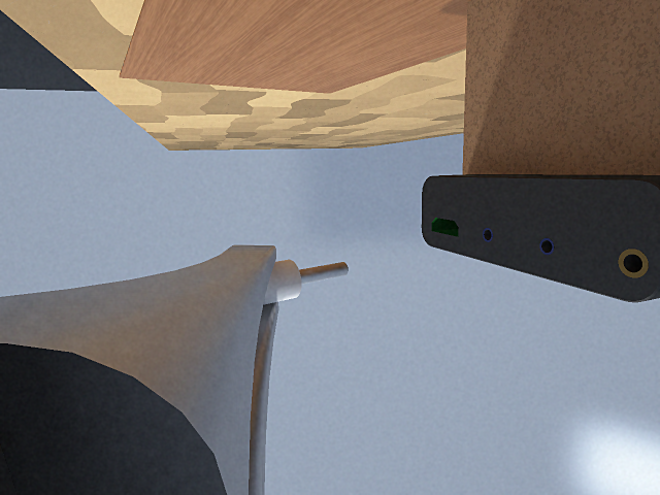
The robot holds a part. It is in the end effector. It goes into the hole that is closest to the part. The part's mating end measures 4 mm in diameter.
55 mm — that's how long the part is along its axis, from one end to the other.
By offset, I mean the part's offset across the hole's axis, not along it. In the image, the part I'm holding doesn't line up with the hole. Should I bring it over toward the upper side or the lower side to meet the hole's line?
lower
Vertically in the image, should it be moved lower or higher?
Lower
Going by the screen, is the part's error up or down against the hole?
The error is up on the screen.
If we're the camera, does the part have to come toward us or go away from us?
away from us
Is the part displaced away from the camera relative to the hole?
No
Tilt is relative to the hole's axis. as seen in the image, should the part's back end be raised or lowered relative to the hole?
it should be raised.
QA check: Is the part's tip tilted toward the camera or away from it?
The tip is tilted 14.3° away from the camera.
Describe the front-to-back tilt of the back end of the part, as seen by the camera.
Leaning toward the camera
